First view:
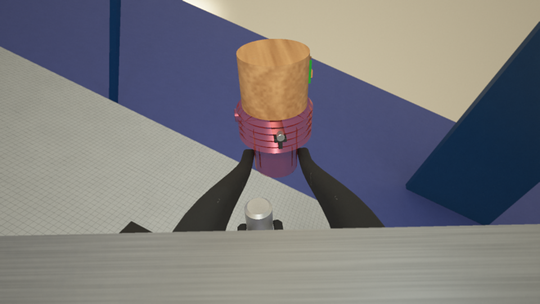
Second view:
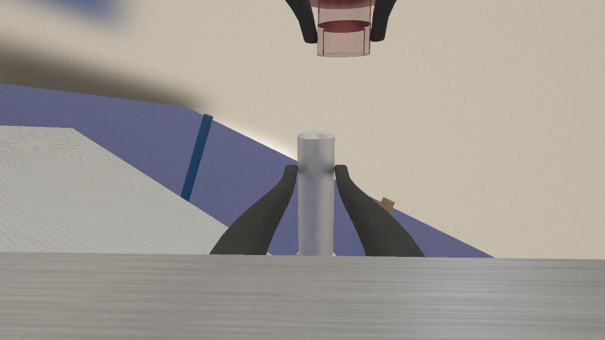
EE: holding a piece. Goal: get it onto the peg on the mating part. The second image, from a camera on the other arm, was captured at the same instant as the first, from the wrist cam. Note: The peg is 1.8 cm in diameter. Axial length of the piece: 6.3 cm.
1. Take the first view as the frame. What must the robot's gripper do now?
Move the piece 12.1 mm to the left. Then push it straight on.
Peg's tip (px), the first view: (258, 205)
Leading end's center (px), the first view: (276, 163)
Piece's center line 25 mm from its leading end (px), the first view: (275, 126)
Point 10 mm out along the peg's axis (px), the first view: (257, 195)
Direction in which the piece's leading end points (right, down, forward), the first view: [0.04, 0.77, 0.64]
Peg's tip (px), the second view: (316, 132)
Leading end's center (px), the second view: (343, 55)
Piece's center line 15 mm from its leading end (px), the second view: (344, 18)
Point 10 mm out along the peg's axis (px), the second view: (316, 110)
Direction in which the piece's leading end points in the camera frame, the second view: [0.01, 0.97, 0.25]
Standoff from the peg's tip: 34.5 mm
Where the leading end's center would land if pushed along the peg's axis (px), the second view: (341, 132)
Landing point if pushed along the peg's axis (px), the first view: (277, 204)
